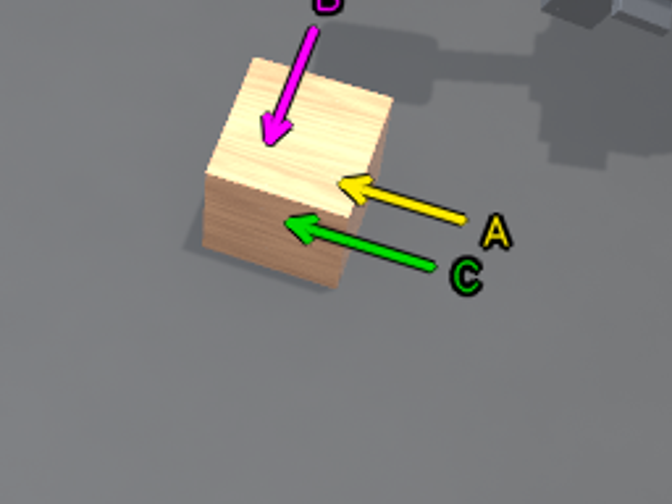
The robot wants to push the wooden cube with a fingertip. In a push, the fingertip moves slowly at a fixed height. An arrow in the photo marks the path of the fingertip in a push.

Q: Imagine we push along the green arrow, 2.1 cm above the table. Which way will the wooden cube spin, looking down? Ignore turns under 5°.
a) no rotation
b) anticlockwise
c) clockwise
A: c
